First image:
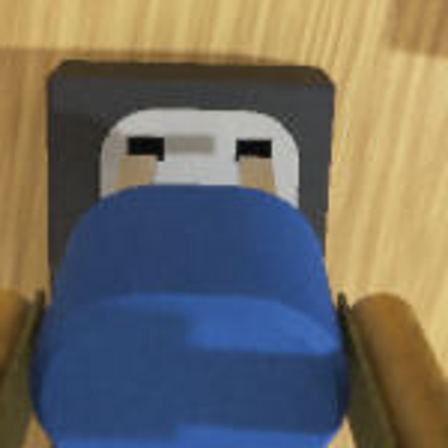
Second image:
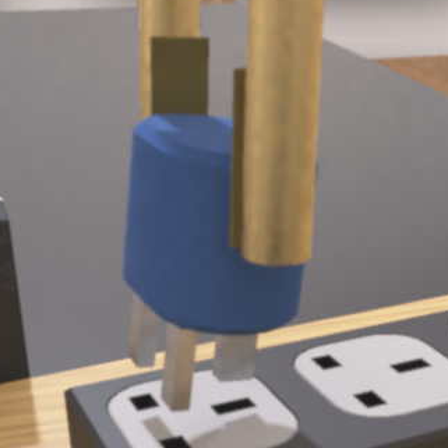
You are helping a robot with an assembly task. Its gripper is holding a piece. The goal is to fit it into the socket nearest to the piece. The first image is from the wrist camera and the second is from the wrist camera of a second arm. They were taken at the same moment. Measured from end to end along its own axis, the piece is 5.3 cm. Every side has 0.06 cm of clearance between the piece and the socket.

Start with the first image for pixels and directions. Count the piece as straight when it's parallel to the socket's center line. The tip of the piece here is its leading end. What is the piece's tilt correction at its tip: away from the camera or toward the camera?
The tip needs 9° away from the camera.
